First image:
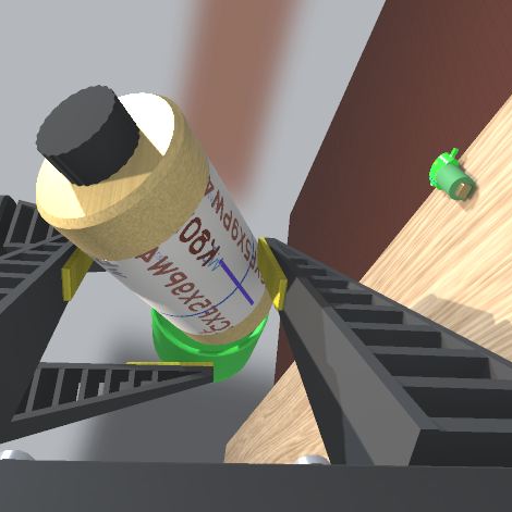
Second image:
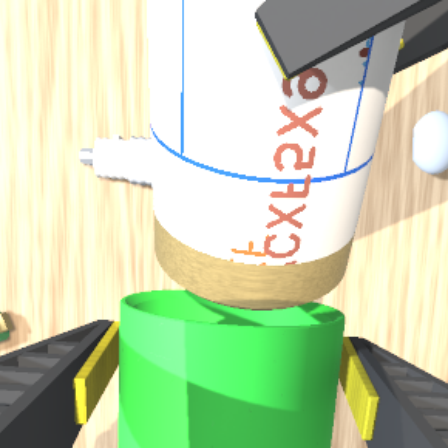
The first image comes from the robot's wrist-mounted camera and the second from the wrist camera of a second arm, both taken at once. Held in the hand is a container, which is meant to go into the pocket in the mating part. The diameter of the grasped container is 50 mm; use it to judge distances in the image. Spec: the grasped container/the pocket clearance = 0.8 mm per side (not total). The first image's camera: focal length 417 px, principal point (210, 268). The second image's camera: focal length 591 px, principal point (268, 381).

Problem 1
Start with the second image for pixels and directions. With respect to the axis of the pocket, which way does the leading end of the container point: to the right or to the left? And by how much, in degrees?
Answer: 1° left
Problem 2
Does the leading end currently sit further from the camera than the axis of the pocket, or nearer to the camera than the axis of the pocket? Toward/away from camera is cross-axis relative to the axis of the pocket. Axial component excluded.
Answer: further
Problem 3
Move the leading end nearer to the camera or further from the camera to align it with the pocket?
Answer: nearer
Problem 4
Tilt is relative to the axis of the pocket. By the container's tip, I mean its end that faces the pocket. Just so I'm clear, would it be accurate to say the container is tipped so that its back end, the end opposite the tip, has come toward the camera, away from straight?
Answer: Yes
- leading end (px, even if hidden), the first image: (224, 294)
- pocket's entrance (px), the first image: (210, 299)
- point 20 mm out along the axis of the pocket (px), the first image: (215, 278)
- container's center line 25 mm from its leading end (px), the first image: (201, 268)
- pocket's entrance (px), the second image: (234, 305)
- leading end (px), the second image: (251, 256)
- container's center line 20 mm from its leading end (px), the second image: (258, 184)
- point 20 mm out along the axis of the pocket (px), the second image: (239, 226)
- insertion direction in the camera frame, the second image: [-0.08, 0.96, 0.27]
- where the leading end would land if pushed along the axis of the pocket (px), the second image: (248, 303)
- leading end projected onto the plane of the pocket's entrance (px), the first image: (220, 306)
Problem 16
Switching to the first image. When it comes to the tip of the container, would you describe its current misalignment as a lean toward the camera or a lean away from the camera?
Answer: Away
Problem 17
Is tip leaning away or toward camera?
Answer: away
